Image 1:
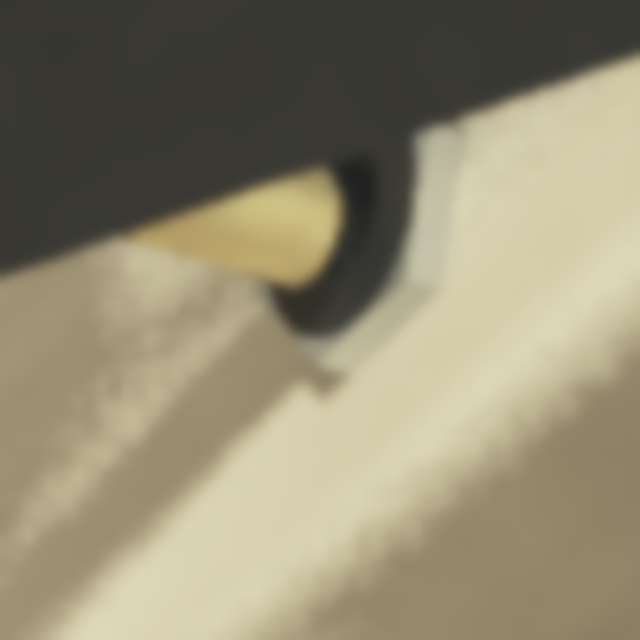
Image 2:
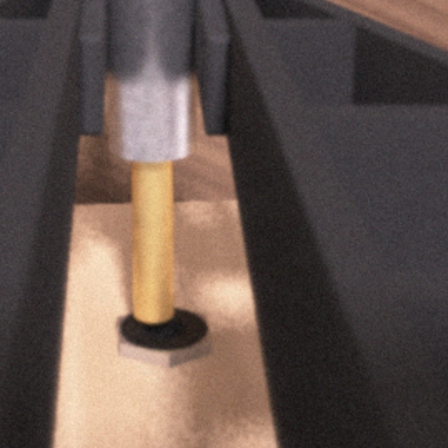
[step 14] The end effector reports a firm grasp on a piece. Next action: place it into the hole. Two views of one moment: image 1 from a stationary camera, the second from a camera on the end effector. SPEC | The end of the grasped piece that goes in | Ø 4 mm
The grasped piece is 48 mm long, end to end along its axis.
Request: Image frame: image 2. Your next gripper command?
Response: Shift the piece 1.0 mm to the right. Then guide it straight in.
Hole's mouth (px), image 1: (341, 210)
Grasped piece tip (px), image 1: (318, 229)
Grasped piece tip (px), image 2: (153, 318)
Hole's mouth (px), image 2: (163, 328)
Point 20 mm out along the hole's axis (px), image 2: (165, 139)
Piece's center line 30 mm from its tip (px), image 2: (151, 25)
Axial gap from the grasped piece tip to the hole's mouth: 1.0 mm
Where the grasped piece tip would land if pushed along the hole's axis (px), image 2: (153, 328)
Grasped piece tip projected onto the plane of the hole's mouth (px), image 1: (343, 236)
